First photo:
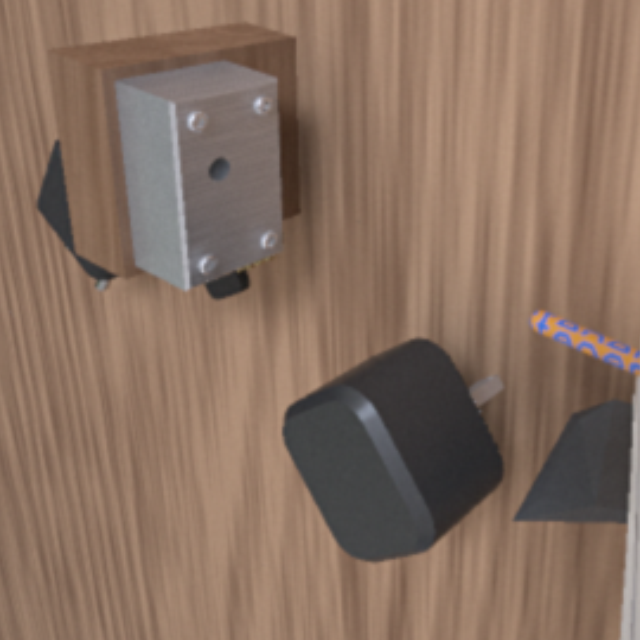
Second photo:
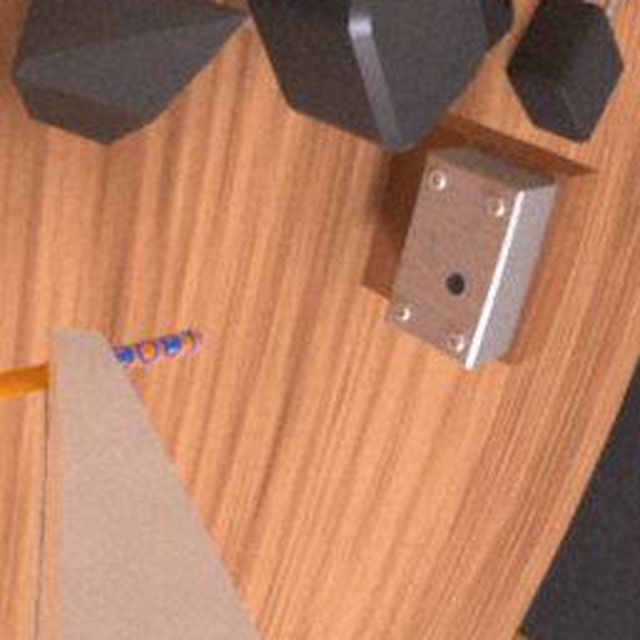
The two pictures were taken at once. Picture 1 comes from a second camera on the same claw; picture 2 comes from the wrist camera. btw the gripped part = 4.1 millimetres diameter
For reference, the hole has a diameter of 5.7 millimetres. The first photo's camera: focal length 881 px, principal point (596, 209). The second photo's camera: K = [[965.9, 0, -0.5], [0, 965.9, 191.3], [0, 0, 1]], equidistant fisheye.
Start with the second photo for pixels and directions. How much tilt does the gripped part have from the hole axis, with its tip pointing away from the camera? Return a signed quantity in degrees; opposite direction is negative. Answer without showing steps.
0
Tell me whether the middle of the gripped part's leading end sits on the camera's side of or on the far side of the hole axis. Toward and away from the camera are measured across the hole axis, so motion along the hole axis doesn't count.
Camera's side
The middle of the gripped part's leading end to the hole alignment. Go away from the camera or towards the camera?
Away
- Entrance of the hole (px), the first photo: (219, 169)
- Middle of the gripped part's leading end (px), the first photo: (532, 317)
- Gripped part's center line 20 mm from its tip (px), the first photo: (623, 356)
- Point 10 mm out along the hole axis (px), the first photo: (249, 181)
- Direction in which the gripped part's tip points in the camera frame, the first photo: [-0.85, -0.29, 0.44]
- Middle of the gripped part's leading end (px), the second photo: (199, 339)
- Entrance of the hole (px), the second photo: (455, 284)
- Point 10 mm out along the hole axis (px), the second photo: (433, 290)
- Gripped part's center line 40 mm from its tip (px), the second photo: (11, 383)
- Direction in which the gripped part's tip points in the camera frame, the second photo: [0.85, -0.09, 0.52]
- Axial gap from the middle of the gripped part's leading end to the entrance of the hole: 8.9 cm
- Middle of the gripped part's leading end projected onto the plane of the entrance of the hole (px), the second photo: (460, 268)
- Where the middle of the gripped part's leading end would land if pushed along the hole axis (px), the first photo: (220, 185)
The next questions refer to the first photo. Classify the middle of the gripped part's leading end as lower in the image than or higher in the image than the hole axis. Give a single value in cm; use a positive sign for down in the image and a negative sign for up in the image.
+0.3
